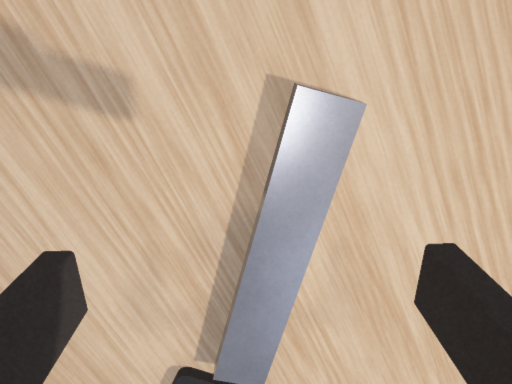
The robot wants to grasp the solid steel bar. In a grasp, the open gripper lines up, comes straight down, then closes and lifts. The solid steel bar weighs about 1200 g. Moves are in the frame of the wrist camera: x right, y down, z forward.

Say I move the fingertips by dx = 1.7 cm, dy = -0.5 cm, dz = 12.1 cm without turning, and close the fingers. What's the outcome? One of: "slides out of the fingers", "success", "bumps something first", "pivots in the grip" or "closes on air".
pivots in the grip
